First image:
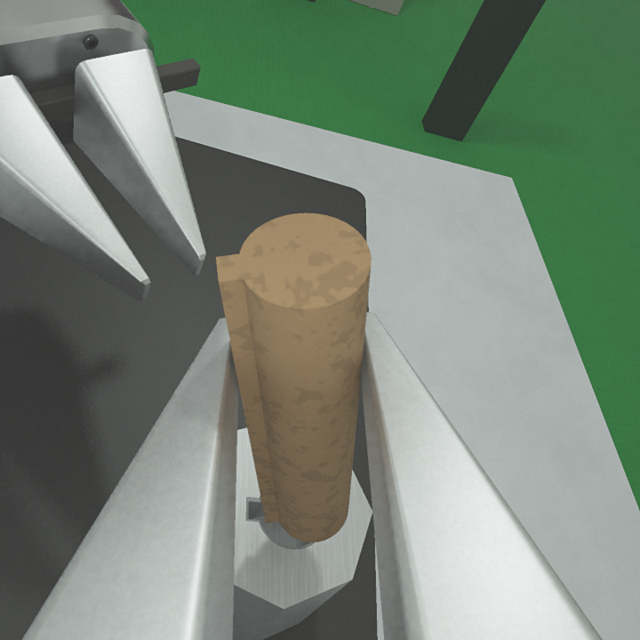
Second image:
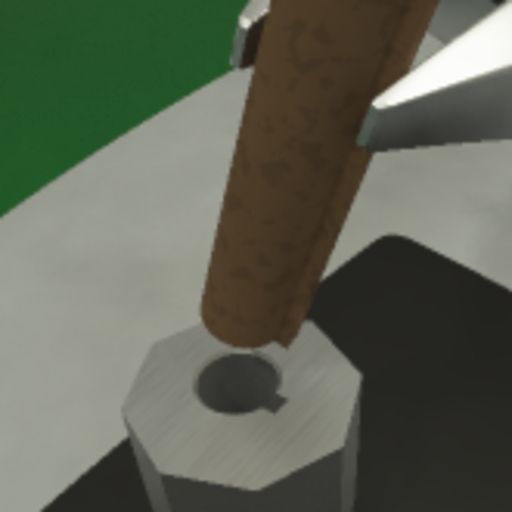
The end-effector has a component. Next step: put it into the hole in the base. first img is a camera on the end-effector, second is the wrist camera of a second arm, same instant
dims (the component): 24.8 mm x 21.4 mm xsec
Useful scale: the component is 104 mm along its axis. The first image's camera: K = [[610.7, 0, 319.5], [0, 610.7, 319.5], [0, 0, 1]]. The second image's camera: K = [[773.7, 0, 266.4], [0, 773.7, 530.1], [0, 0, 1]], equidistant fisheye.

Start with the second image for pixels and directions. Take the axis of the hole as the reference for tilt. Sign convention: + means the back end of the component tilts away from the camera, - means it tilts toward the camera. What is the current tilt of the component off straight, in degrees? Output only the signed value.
-13

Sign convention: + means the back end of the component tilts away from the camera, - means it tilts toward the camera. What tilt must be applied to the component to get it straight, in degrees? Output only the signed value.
+13

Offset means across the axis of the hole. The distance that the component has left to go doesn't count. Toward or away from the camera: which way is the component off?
Away from the camera

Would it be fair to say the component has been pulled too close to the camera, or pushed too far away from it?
pushed

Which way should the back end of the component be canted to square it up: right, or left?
It should be canted left.

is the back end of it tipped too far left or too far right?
right

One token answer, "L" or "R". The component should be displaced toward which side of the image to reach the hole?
L

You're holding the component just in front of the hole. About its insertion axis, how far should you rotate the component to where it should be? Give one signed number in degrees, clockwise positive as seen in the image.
+8°

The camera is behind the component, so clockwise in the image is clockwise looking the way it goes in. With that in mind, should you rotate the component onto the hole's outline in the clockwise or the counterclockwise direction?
Rotate it in the clockwise direction.
